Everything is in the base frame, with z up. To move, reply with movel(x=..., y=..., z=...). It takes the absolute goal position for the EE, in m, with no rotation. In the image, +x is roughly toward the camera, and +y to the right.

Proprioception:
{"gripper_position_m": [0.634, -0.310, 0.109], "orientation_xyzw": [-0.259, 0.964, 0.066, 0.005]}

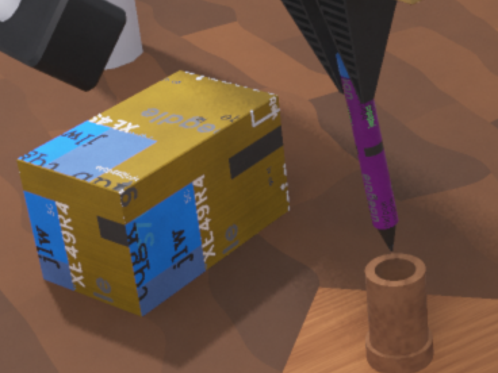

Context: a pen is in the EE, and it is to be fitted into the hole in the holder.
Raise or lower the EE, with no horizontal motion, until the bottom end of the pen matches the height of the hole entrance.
movel(x=0.634, y=-0.310, z=0.099)
